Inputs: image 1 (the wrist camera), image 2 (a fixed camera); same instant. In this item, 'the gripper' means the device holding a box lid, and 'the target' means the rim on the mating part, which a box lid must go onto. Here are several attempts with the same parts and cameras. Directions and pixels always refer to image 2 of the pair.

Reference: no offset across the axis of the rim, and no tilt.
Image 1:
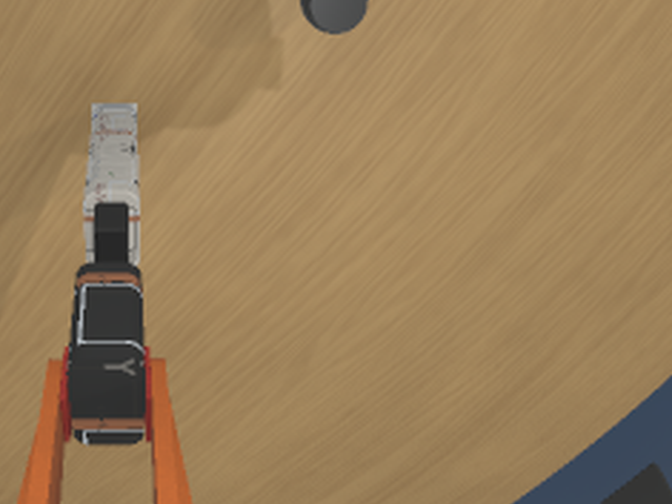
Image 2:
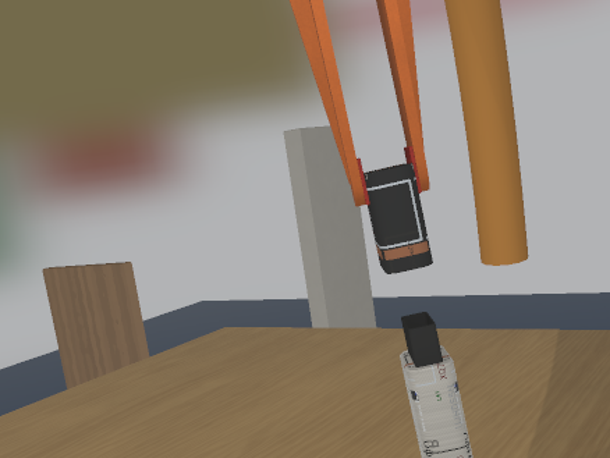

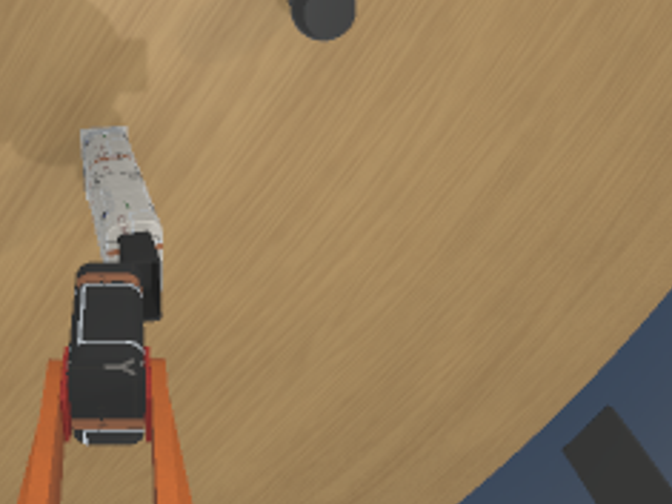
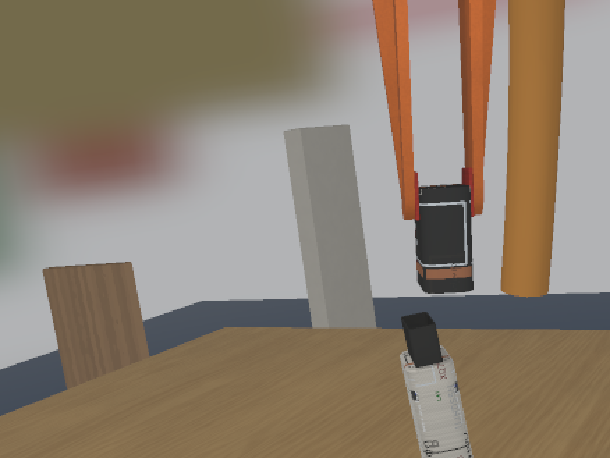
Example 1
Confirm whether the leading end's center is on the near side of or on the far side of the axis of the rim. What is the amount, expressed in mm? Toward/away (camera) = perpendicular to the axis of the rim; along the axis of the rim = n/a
near side, 4.6 mm
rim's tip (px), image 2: (417, 320)
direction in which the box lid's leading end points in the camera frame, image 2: [0.07, 0.98, 0.17]
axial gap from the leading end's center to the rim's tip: 11.3 mm

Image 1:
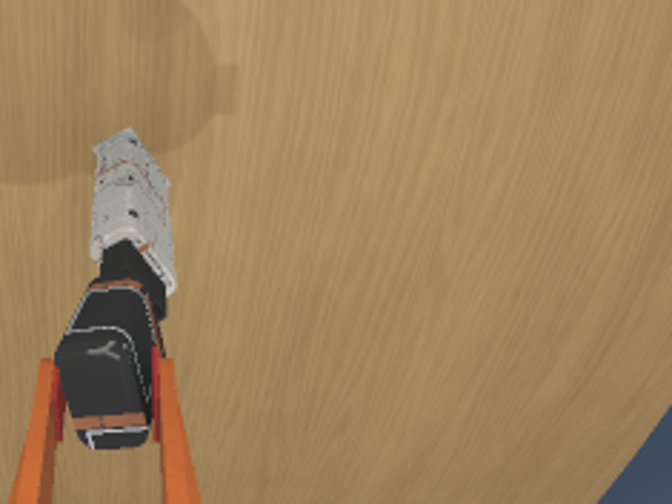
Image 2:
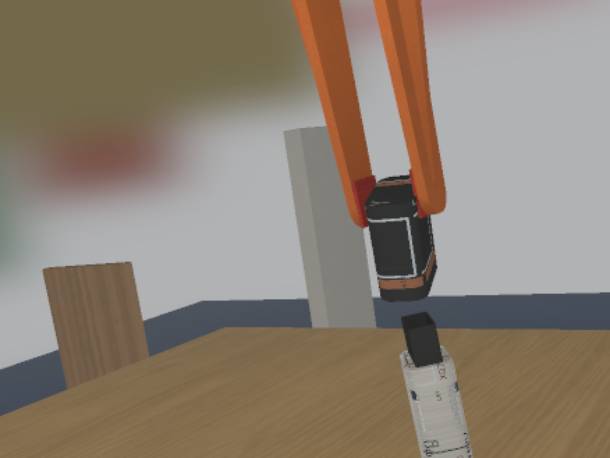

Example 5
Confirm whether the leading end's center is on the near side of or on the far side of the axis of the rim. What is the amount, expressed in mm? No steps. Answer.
near side, 4.3 mm
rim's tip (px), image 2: (417, 320)
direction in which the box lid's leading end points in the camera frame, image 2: [0.20, 0.89, 0.41]
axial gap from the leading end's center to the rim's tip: 14.9 mm

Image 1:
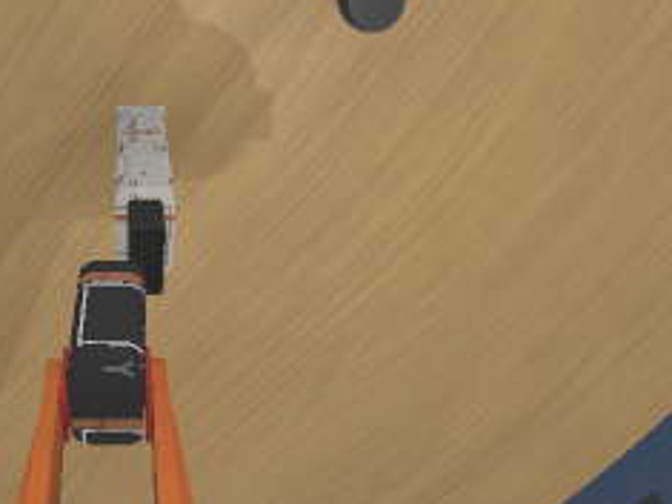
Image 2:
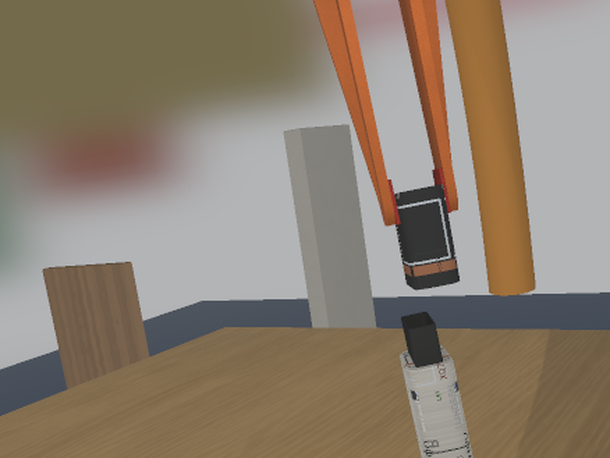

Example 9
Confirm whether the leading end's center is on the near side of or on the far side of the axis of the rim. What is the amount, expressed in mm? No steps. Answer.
far side, 7.7 mm
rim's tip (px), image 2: (417, 320)
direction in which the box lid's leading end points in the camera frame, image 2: [0.19, 0.98, 0.09]
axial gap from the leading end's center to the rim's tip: 10.8 mm

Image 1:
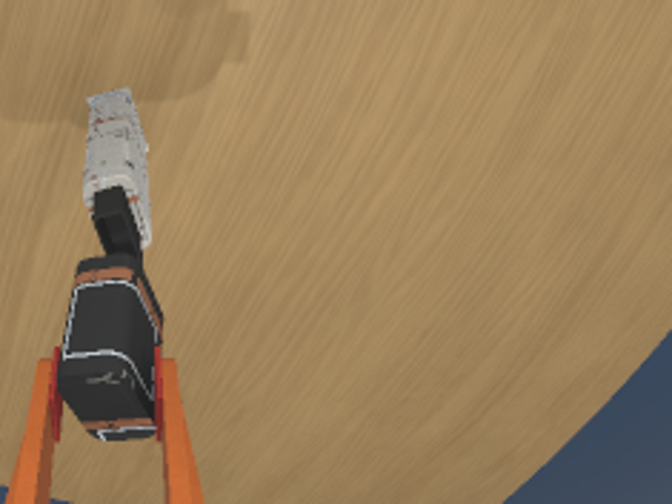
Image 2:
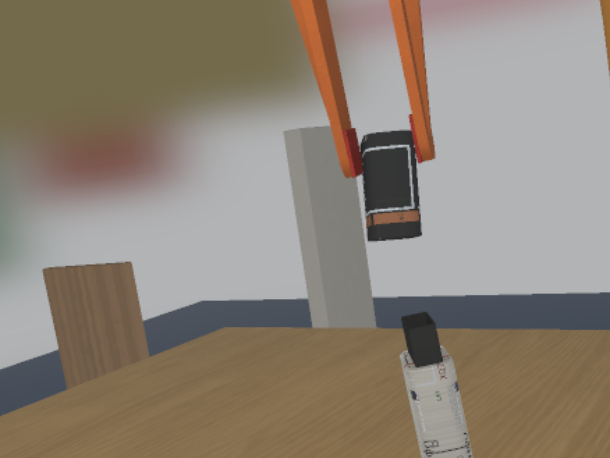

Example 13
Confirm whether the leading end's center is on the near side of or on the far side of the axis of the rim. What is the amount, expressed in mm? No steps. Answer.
near side, 6.2 mm
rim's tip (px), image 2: (417, 320)
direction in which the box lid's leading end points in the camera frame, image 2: [0.08, 1.00, 0.04]
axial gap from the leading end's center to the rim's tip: 31.4 mm

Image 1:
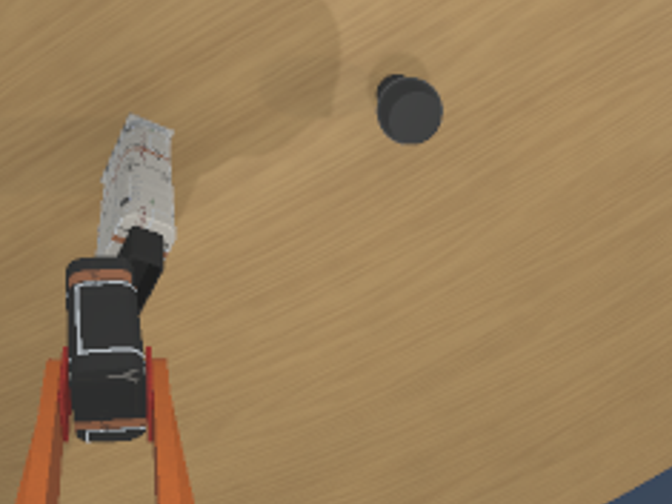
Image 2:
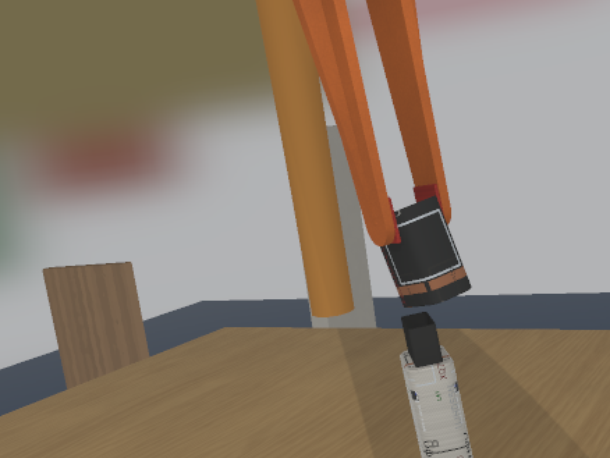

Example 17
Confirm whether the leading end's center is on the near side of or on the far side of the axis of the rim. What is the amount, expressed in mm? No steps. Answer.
far side, 1.6 mm
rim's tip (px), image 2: (417, 320)
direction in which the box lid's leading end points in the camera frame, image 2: [0.37, 0.93, 0.05]
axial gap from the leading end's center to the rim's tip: 6.2 mm
